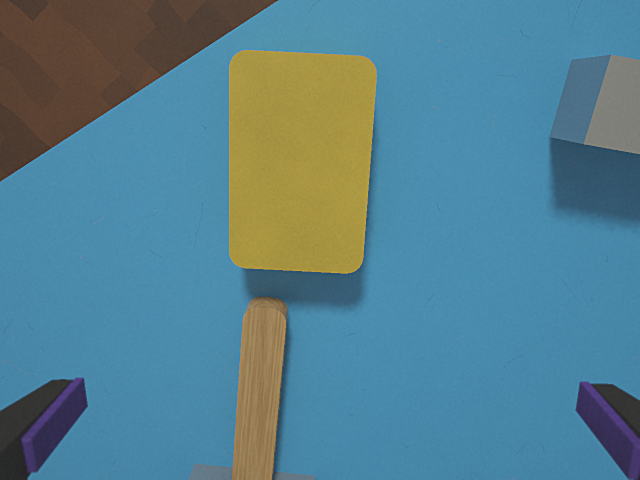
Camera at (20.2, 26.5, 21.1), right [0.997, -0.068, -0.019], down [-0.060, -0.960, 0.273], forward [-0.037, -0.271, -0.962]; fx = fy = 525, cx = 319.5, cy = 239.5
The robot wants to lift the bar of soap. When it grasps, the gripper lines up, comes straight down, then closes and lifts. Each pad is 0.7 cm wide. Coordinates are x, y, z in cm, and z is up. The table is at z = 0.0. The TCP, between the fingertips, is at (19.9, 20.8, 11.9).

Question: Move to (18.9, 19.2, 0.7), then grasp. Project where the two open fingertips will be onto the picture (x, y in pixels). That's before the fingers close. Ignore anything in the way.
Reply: (190, 276) and (426, 276)

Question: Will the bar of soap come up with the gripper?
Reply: No

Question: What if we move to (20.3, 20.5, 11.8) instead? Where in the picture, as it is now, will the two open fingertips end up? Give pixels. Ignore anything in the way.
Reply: (112, 400) and (594, 404)

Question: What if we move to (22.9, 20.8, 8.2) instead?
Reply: (261, 309) and (631, 311)
